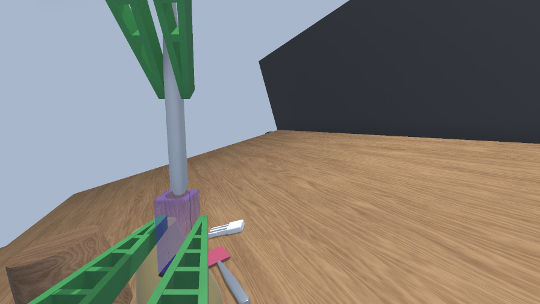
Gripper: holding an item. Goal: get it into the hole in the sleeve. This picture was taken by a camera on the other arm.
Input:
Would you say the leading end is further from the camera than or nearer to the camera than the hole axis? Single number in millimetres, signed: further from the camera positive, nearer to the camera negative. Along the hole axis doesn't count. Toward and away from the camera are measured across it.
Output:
-9.0
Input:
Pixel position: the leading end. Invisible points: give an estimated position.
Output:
x=179, y=193
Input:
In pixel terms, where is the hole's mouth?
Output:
x=177, y=194
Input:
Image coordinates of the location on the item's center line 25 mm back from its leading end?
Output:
x=176, y=138
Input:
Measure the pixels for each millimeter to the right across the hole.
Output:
2.2
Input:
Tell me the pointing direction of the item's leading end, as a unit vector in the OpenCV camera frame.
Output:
[0.00, 0.98, 0.18]
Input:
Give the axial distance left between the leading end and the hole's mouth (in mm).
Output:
3.0
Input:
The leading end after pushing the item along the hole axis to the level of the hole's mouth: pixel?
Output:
x=180, y=199
